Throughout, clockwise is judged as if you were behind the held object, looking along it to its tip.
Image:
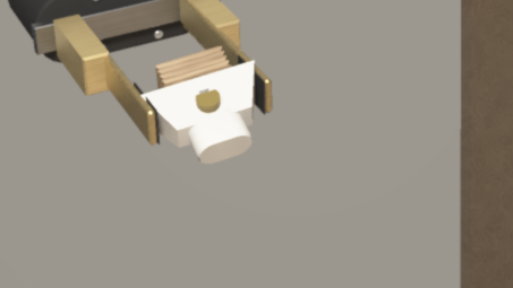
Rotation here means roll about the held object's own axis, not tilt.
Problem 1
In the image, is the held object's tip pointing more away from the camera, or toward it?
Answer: Toward
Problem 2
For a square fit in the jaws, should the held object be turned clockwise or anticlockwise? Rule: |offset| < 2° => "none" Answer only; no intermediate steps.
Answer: Anticlockwise
